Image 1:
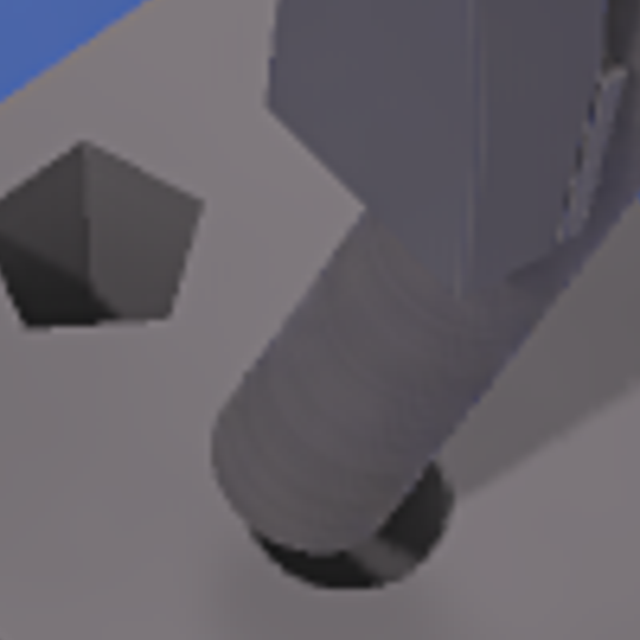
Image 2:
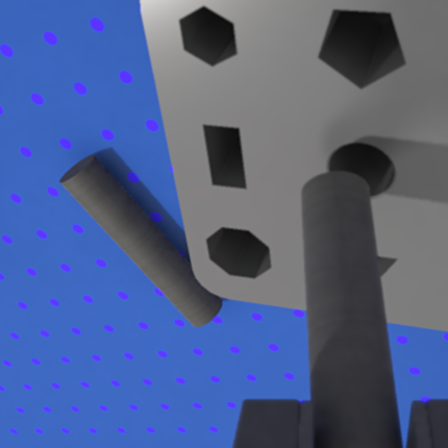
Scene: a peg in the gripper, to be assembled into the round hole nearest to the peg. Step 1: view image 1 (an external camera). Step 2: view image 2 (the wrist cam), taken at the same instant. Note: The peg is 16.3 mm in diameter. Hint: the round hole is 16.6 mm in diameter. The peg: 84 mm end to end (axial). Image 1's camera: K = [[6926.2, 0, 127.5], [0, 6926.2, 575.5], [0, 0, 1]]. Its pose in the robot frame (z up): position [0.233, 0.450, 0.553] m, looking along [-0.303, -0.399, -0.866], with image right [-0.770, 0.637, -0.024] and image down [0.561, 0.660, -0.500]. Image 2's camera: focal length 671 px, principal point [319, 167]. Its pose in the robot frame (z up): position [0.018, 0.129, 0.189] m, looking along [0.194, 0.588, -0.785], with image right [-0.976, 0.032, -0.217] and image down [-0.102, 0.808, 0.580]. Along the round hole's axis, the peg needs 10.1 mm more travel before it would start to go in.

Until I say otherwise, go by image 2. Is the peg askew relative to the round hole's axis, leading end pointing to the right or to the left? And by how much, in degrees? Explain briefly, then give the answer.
Leading end at [335, 193]
50 mm back along its center line: [353, 401]
If it were straight, that would be at [279, 364]
The difference has a component of 84.2 px to the right
At about 5.47 px/mm, that's 84.2 / 5.47 = 15.4 mm
Its rear end leans asin(15.4 / 50) = 18° that way, so its leading end points to the left
So: Left, 18°
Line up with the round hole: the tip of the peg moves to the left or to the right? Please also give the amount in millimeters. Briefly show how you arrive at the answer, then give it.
Leading end at [335, 193], round hole at [360, 171]
Gap along the axis ≈ 10.1 mm
Pushed straight in, it lands at [343, 168]
Its miss has a component of 17.9 px to the left
Scale that way ≈ 4.04 px/mm
Offset = 17.9 / 4.04 = 4.4 mm
So: Right, 4.4 mm
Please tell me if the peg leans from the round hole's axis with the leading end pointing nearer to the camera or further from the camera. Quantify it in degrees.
Nearer, 10°
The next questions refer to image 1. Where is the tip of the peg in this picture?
[303, 464]
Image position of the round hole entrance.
[348, 500]
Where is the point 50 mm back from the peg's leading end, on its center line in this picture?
[534, 155]
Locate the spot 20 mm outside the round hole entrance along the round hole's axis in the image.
[349, 374]
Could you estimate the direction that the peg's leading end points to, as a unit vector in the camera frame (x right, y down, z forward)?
[-0.33, 0.46, 0.83]
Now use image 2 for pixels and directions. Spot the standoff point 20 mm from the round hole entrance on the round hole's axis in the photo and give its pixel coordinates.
[345, 224]
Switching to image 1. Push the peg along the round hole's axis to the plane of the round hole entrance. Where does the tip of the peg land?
[303, 526]
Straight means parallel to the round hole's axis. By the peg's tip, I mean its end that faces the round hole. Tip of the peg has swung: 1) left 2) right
1
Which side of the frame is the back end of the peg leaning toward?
Right
